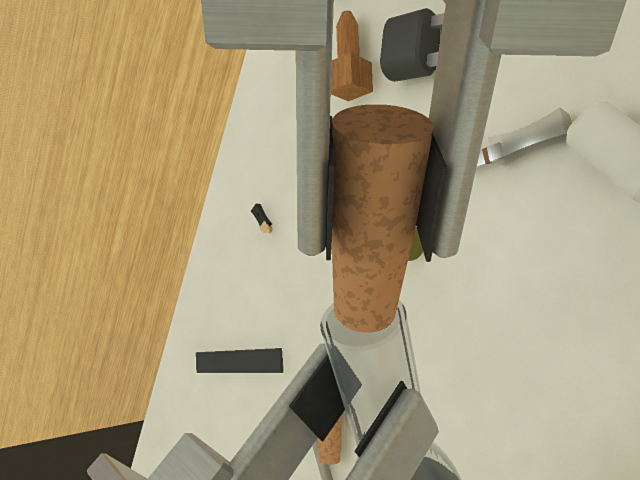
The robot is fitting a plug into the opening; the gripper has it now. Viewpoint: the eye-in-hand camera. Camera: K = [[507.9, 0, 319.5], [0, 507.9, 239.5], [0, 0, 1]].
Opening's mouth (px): (362, 318)
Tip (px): (364, 310)
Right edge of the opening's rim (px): (399, 310)
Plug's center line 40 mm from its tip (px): (380, 145)
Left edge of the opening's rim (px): (326, 327)
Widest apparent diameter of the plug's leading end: 62 px
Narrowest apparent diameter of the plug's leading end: 42 px
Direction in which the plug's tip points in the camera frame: [-0.02, 0.81, 0.58]
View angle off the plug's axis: 47°
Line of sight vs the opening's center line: 48°
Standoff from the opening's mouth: 4.0 mm
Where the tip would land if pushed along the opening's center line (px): (367, 323)
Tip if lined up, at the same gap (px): (359, 305)
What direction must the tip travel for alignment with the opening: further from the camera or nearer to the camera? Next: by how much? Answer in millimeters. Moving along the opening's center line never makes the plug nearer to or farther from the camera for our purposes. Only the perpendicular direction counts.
Further, 1.9 mm
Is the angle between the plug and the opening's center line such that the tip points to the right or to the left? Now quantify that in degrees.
Left, 14°
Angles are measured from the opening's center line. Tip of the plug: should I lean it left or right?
Right.
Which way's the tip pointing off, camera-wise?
Away from the camera.
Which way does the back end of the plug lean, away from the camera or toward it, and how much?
Toward the camera, 4 degrees.
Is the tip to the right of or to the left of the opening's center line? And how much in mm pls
Right, 0.9 mm
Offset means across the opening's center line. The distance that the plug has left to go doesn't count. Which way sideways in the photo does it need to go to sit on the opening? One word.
left
